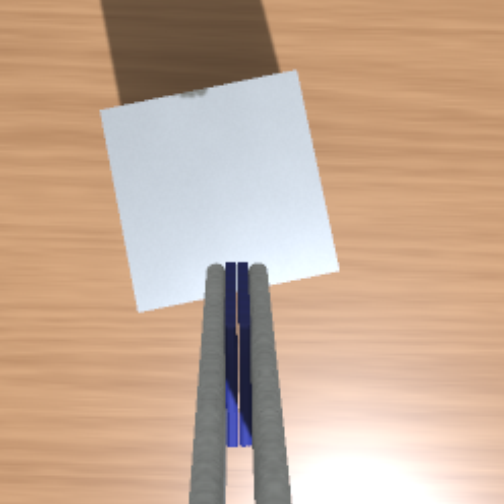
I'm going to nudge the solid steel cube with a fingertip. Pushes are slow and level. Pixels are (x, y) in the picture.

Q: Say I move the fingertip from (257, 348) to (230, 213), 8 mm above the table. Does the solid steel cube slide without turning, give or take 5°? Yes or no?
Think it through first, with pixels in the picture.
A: In the picture, it goes mostly up.
The center of mass is at (220, 177). Projected to the push's height, it's at (221, 170).
The push's line passes through the center of mass.
Pushing up, through the center of mass, slides it with almost no turn.
Answer: Yes
